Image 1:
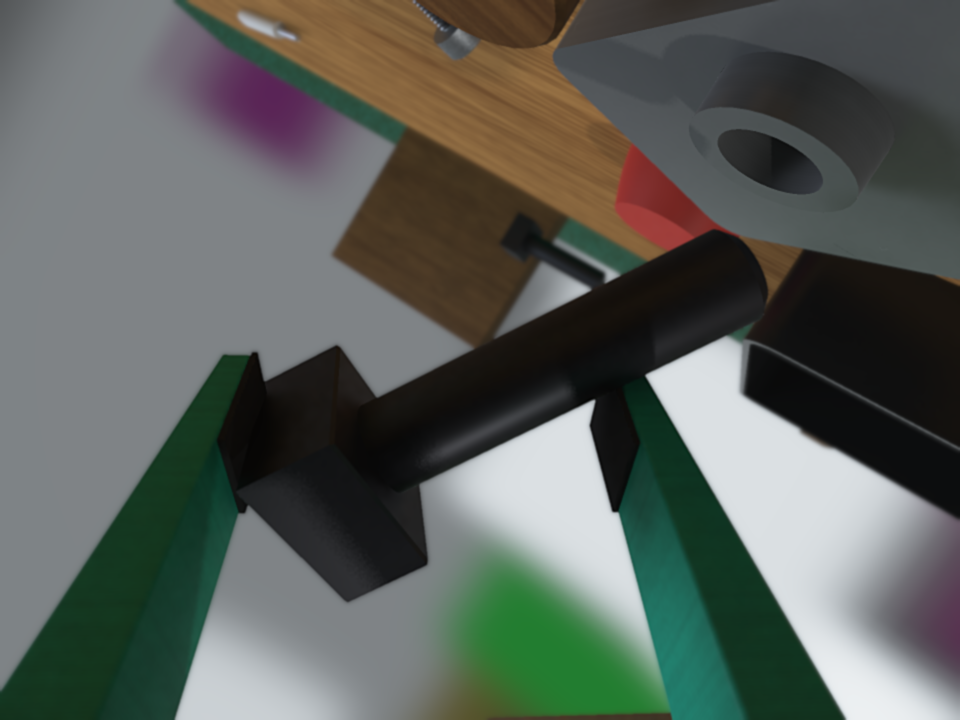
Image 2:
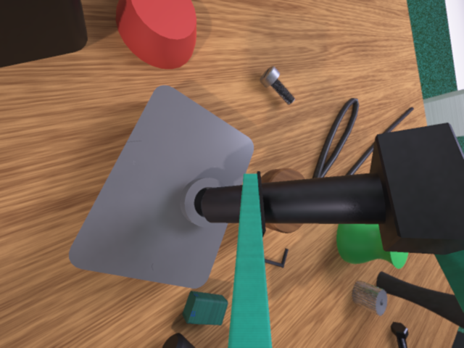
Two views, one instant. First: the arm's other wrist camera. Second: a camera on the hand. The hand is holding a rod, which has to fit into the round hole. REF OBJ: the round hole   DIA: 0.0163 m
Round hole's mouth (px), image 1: [768, 163]
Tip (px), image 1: [745, 269]
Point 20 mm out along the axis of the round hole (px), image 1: [692, 279]
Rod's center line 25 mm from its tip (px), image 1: [595, 343]
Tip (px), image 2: [208, 205]
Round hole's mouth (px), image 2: [208, 202]
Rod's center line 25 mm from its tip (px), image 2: [261, 202]
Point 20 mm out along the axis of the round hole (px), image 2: [227, 206]
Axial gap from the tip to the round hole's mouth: 14 mm
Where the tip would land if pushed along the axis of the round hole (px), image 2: [197, 202]
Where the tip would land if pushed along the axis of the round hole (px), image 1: [800, 187]
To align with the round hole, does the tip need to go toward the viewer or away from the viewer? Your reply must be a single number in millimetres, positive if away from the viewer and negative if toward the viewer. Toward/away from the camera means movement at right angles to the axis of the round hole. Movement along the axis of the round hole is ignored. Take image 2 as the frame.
6
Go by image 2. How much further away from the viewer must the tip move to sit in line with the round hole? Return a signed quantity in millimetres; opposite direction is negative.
6
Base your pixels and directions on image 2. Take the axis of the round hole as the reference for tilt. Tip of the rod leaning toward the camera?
Yes
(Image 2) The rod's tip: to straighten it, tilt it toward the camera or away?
Away, by 28.9°.
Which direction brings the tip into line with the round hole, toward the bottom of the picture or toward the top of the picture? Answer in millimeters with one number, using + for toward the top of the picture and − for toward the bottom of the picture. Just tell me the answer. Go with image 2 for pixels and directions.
1
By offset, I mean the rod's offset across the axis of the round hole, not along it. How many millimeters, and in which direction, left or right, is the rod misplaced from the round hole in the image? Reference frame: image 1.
6 mm, right
